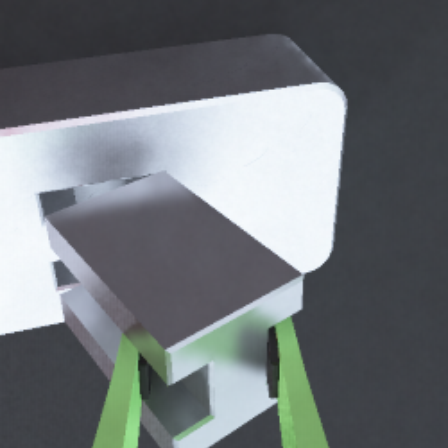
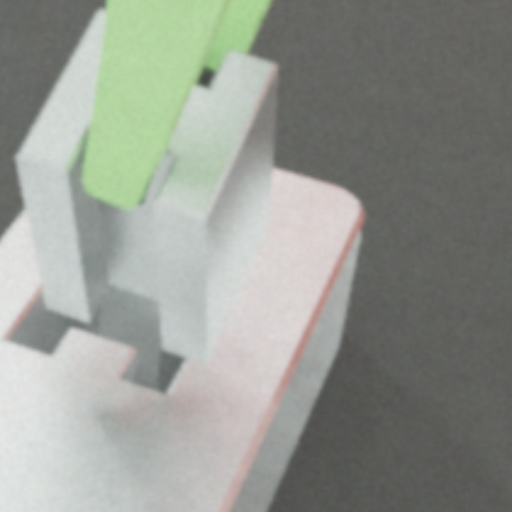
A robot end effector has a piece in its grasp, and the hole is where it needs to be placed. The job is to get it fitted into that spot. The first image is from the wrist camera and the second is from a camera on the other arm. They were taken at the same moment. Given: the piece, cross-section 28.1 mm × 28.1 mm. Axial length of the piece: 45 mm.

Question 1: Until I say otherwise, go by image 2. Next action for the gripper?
Swing the piece's tail end 5° right and 21° farther from the camera, pivoting on its tip. Move the piece 6 mm left and 2 mm farther from the camera. Then guide it straight in.
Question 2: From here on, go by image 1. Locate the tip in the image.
[112, 244]
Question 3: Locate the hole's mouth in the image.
[108, 233]
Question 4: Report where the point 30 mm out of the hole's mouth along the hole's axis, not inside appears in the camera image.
[128, 323]
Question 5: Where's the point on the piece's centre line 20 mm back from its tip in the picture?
[161, 293]
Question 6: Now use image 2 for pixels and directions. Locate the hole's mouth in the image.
[118, 311]
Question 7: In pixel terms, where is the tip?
[159, 266]
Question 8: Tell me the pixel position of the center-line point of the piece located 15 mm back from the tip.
[156, 219]
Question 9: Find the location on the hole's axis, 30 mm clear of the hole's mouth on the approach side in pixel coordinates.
[130, 170]
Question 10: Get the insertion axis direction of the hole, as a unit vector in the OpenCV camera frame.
[-0.10, 0.80, 0.59]
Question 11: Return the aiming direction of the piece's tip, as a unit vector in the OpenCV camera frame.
[0.00, 0.55, 0.84]
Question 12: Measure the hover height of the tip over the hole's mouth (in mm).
12
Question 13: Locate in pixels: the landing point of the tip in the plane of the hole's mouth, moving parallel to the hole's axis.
[154, 322]
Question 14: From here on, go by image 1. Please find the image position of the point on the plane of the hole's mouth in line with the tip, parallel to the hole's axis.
[105, 212]
